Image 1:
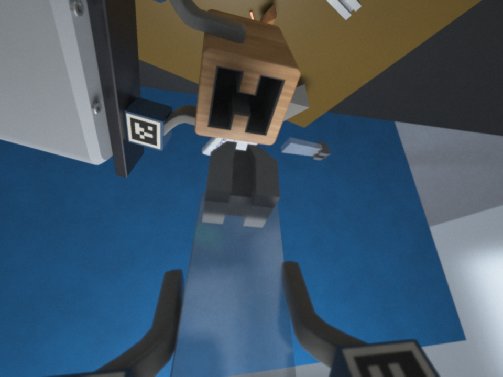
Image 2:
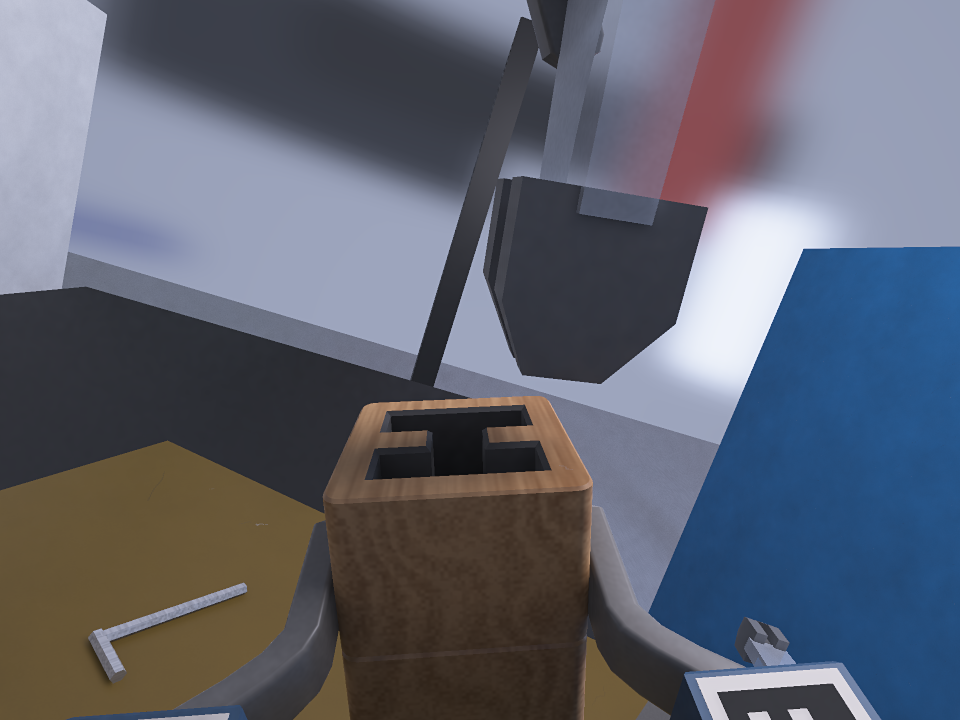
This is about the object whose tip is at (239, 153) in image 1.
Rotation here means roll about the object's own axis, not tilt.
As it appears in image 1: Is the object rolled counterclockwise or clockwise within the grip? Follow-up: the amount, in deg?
9 deg clockwise
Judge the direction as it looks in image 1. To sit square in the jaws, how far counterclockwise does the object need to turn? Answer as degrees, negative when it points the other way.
9
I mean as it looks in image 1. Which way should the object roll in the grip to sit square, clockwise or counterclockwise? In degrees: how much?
9 deg counterclockwise
